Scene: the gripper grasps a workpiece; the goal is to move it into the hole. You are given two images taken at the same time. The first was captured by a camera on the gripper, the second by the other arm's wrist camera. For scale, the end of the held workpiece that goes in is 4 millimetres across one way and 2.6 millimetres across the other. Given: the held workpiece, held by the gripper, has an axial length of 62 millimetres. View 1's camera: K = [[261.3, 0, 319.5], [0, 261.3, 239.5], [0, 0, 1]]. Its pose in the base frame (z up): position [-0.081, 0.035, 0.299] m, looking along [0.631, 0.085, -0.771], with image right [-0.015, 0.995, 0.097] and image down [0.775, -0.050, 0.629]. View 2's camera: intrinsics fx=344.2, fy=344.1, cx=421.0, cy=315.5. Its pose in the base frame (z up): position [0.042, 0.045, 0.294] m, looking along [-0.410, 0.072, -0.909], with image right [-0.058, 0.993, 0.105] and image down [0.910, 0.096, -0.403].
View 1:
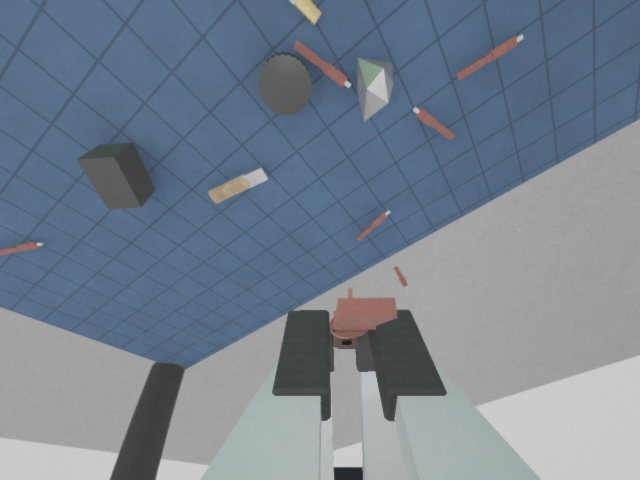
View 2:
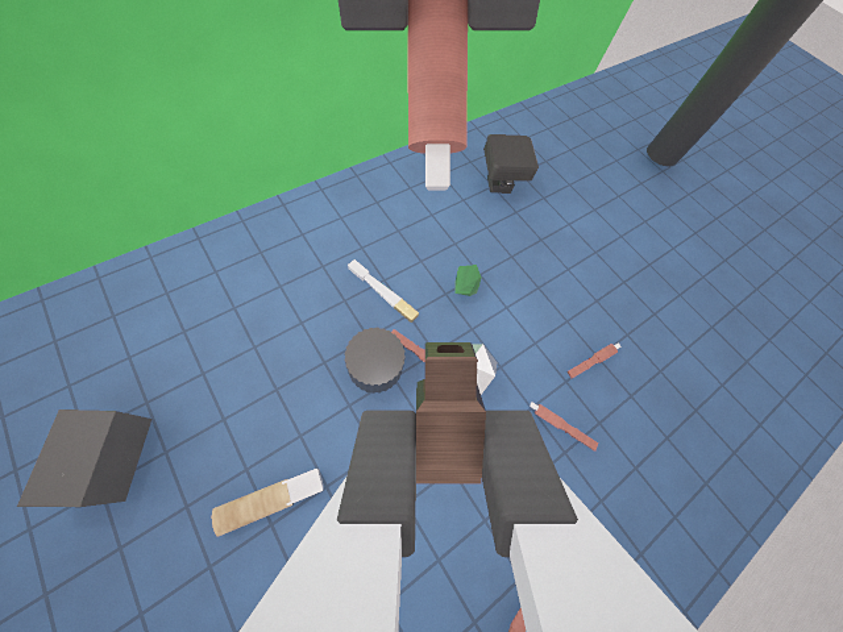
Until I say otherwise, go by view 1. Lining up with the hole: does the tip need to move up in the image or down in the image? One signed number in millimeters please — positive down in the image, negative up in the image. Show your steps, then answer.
Tip at (344,329), hole at (346,341)
Gap along the axis ≈ 24.9 mm
Pushed straight in, it lands at (341,318)
Its miss has a component of 22.2 px up in the image
Scale that way ≈ 2.41 px/mm
Offset = 22.2 / 2.41 = 9.2 mm
Answer: 9.2

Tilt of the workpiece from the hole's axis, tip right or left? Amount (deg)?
0°

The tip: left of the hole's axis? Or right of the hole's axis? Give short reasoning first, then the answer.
Tip at (344,329), hole at (346,341)
Gap along the axis ≈ 24.9 mm
Pushed straight in, it lands at (341,318)
Its miss has a component of 5.3 px left
Scale that way ≈ 2.32 px/mm
Offset = 5.3 / 2.32 = 2.3 mm
Answer: Left

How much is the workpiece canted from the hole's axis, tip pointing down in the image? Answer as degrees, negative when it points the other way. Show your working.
Tip at (344,329)
50 mm back along its center line: (357,316)
If it were straight, that would be at (362,394)
The difference has a component of 75.2 px up in the image
At about 6.74 px/mm, that's 75.2 / 6.74 = 11.2 mm
Its back end leans asin(11.2 / 50) = 13° that way, so its tip points down in the image
Answer: 13
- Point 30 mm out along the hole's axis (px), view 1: (352,363)
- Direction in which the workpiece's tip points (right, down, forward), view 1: [0.04, 0.36, 0.93]
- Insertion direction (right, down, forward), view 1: [0.04, 0.15, 0.99]
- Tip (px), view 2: (437,188)
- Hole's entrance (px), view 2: (450,348)
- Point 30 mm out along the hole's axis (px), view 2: (455,145)
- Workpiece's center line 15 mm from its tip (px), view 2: (437,92)
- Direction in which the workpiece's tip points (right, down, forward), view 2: [0.00, 1.00, 0.09]
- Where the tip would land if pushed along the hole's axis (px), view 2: (435,329)

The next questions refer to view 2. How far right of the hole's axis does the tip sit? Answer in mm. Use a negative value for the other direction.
-2.6

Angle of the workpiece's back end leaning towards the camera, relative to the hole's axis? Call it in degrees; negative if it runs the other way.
-13

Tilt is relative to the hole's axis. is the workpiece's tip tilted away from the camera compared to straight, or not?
no
